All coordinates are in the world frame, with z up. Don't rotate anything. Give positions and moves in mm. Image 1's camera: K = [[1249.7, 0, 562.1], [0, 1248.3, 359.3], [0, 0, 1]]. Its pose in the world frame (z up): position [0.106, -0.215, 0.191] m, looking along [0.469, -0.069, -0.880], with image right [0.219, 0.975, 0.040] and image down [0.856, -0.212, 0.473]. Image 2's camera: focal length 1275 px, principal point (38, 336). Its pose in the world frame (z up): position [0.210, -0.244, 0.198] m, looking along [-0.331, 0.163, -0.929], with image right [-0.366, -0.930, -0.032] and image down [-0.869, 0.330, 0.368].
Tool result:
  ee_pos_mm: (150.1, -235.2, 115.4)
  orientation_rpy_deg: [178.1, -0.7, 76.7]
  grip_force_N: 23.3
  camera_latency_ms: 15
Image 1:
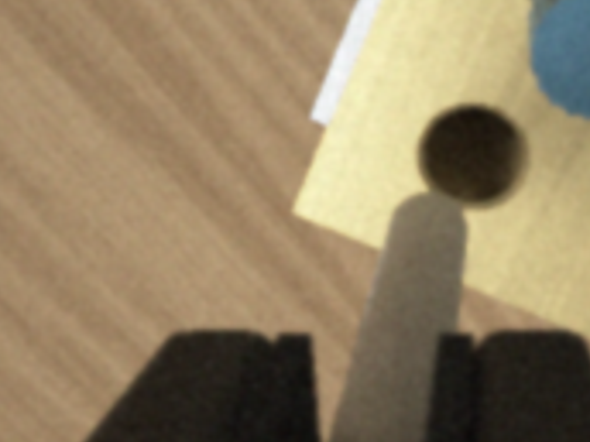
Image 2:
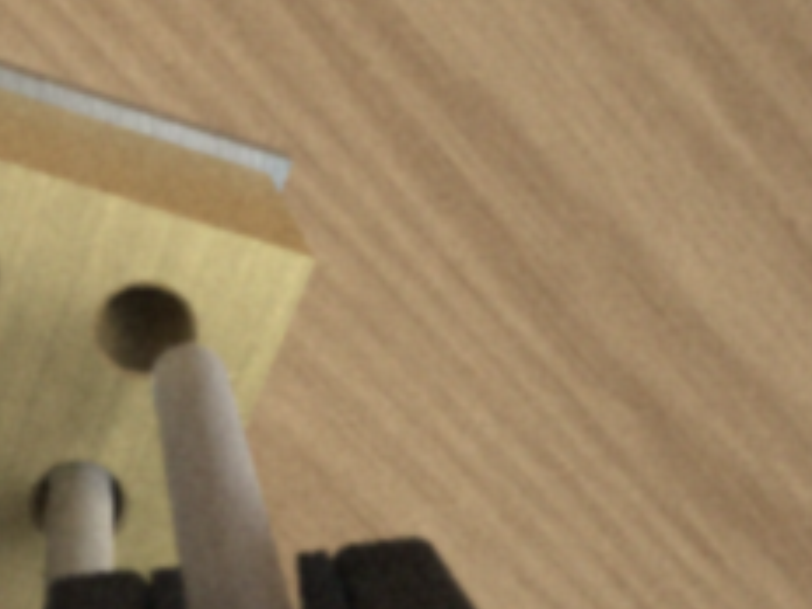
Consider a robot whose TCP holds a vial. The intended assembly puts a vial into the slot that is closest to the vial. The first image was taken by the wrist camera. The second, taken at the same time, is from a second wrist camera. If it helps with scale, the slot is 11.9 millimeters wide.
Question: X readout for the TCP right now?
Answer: 150.1 mm
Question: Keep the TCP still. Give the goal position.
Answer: (150.1, -235.2, 115.4)
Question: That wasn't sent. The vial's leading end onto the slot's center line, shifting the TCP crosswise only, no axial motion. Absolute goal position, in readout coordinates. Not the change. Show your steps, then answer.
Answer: Now at (150.1, -235.2, 115.4)
Move by (-0.3, 4.5, 0.0)
x: 150.1 - 0.3 = 149.8
y: -235.2 + 4.5 = -230.7
z: 115.4 + 0.0 = 115.4
Answer: (149.8, -230.7, 115.4)
